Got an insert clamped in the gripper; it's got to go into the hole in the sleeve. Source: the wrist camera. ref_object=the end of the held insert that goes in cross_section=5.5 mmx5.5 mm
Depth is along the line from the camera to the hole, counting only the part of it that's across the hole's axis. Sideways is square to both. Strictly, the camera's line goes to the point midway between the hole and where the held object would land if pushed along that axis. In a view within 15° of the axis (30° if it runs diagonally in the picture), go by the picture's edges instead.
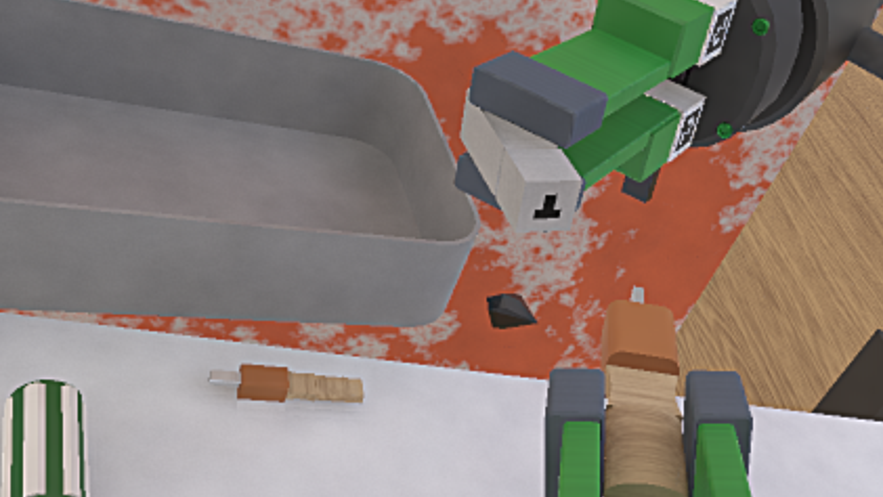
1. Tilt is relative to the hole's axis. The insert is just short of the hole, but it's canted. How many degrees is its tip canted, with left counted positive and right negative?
-14.9°
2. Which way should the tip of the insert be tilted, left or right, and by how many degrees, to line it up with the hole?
Left, 14.9 degrees
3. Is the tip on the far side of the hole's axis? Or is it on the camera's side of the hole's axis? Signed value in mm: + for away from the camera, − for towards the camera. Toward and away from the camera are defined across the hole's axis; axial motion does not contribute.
16.7
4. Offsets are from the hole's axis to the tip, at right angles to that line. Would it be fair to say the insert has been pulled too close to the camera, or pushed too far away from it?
pushed
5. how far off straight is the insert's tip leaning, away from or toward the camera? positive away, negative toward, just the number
+22.2°
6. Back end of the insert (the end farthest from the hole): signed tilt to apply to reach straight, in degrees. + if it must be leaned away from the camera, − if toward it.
22.2°
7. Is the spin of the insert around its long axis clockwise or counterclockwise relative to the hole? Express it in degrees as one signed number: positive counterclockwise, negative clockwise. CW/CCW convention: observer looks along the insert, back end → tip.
0.6
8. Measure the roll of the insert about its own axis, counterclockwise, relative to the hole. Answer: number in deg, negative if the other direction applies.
0.6
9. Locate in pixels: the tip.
[635, 297]
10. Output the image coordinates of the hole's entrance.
[548, 206]
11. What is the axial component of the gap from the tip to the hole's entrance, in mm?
20.4
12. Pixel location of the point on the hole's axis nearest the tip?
[585, 264]
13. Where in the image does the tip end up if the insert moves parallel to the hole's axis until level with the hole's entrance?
[598, 241]
